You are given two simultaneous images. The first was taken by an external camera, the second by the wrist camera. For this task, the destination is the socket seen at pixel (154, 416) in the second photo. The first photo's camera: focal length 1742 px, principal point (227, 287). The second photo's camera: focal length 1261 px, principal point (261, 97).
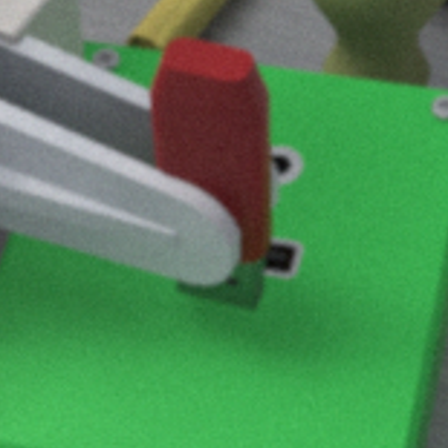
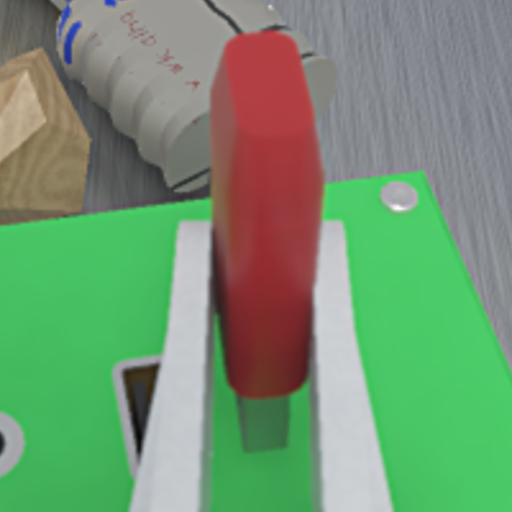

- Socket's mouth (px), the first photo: (252, 253)
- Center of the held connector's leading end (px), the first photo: (220, 290)
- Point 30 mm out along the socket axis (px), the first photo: (243, 121)
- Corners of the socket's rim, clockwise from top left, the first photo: (215, 233), (297, 246), (290, 273), (207, 260)
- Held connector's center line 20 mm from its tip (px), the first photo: (215, 198)
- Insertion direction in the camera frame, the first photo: [0.05, 0.58, 0.81]
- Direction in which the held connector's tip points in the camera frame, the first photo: [0.03, 0.63, 0.78]
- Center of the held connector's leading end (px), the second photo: (257, 399)
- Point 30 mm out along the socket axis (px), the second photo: (163, 234)
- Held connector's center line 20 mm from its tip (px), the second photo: (261, 283)
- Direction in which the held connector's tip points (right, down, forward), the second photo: [-0.02, 0.70, 0.71]
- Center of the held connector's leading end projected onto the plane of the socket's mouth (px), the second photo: (254, 418)
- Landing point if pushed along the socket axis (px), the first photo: (222, 305)

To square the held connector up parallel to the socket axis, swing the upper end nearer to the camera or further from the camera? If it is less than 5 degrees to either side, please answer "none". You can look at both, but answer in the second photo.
none

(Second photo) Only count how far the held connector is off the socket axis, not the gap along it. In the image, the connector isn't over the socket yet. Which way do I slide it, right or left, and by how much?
Left, 10.3 mm

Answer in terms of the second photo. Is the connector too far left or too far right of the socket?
right

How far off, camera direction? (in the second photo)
0.8 mm too far from the camera.

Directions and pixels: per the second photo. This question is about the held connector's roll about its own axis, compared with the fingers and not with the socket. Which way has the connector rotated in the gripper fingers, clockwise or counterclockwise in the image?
Counterclockwise

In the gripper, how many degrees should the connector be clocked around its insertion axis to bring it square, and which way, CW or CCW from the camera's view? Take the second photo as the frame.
9° CW

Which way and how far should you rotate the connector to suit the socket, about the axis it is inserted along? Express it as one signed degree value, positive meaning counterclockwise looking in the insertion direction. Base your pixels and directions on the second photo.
+5°

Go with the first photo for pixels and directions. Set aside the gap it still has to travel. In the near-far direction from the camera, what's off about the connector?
It's too near the camera.
